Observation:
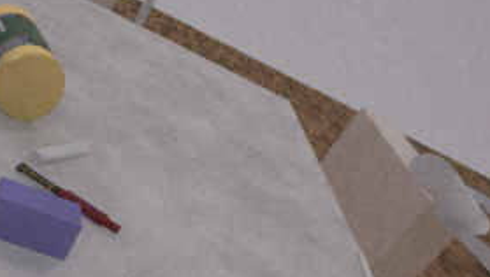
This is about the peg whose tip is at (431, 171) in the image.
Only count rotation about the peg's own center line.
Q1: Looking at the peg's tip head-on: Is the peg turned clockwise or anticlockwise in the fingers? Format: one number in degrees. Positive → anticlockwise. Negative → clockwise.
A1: +4.6
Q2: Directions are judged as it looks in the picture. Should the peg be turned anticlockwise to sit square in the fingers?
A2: no
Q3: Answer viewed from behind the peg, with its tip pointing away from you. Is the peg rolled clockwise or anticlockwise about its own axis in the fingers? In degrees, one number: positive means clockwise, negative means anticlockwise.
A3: +4.6
